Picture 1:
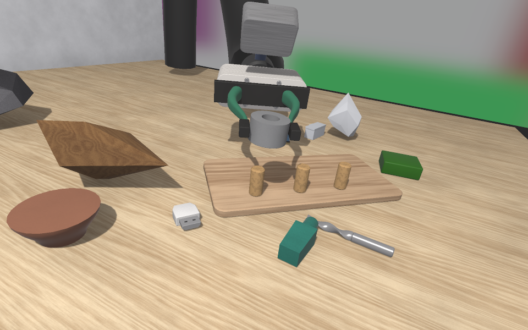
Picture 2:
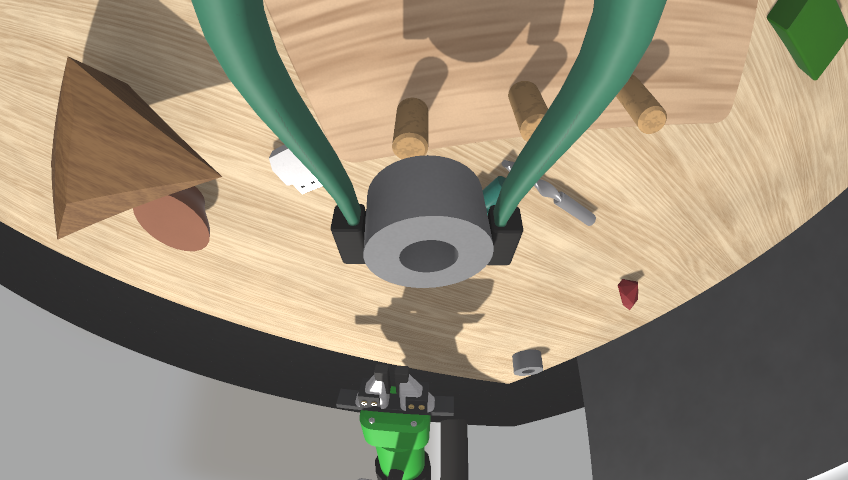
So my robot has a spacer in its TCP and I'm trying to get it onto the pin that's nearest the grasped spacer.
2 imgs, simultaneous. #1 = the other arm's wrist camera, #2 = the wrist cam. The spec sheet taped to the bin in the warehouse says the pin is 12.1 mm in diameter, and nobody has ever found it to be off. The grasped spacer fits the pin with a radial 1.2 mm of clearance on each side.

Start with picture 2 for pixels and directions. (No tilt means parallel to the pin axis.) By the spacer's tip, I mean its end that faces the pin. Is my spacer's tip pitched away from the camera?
No.
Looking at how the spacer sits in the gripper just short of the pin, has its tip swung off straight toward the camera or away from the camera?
Its tip has swung 2° toward the camera.
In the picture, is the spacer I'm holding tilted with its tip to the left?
Yes
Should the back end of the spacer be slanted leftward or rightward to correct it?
It should be slanted leftward.
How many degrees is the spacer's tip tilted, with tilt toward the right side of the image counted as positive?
-3°
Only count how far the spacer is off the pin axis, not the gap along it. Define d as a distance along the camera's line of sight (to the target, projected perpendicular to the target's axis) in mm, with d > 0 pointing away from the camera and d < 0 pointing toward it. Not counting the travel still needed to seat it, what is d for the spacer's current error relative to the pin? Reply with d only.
-2.6
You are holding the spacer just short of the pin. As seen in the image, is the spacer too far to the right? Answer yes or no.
Yes
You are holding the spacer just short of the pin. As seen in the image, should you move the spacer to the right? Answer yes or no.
No
